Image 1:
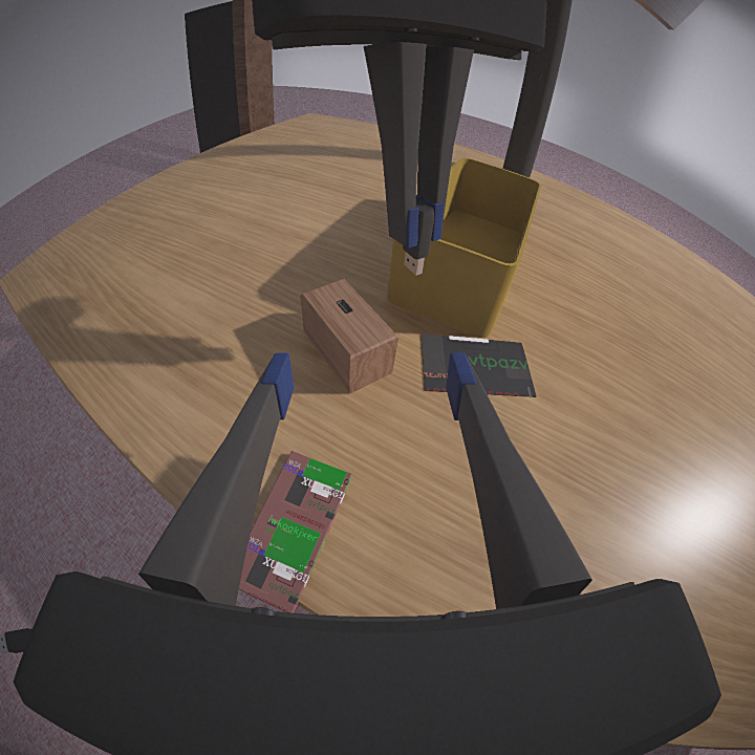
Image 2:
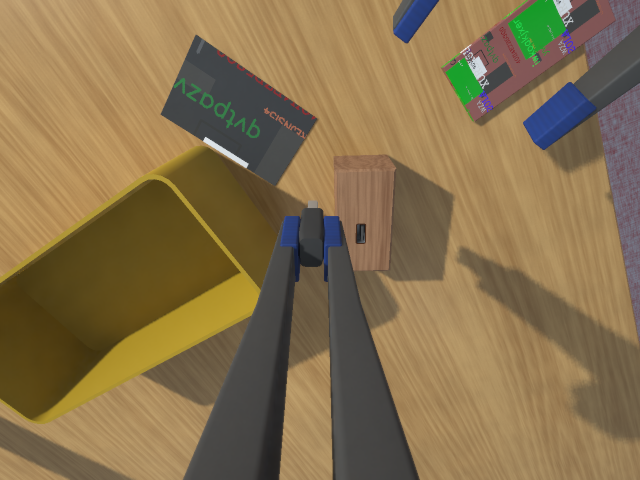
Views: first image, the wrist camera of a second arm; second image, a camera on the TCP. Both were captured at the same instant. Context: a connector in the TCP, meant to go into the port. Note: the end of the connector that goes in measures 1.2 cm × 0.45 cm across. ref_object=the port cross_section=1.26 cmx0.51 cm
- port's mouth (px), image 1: (344,306)
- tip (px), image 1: (412,269)
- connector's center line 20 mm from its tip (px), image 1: (416,240)
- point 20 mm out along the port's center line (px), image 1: (344,283)
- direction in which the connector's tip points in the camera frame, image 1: [-0.05, 0.60, 0.80]
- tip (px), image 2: (313,212)
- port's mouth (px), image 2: (360,233)
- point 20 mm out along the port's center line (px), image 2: (363,248)
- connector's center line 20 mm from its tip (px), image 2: (312,229)
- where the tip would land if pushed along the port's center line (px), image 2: (315,186)
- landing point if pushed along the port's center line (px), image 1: (403,320)
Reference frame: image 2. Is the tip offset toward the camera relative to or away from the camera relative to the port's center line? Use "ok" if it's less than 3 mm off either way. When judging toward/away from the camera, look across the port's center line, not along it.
toward
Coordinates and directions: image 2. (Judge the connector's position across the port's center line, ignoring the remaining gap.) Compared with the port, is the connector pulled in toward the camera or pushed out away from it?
Pulled in
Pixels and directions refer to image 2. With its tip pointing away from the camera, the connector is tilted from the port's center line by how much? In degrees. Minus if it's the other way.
-1
